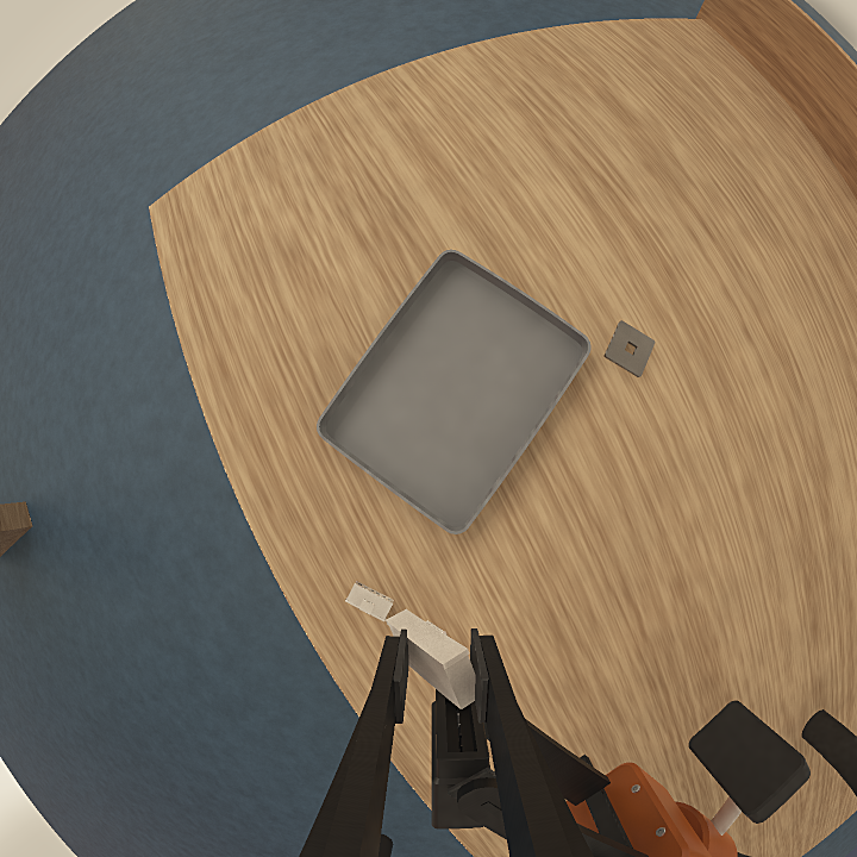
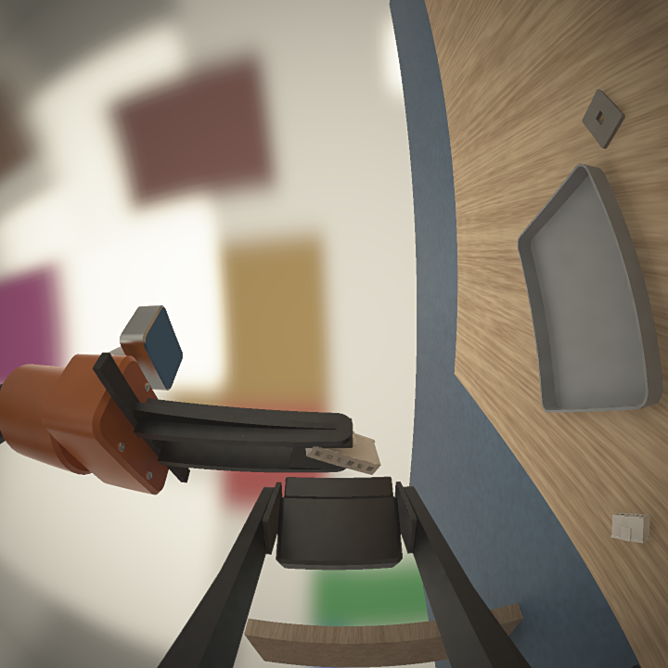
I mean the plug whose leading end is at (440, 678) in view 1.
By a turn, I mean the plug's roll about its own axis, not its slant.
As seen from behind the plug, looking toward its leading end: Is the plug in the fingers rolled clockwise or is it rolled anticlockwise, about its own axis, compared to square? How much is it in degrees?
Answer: Anticlockwise, 31.1°
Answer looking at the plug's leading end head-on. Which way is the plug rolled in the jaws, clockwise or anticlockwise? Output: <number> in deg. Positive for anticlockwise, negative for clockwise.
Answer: -31.1
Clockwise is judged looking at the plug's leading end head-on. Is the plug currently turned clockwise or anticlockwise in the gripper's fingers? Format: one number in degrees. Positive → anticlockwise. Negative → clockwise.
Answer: -31.1
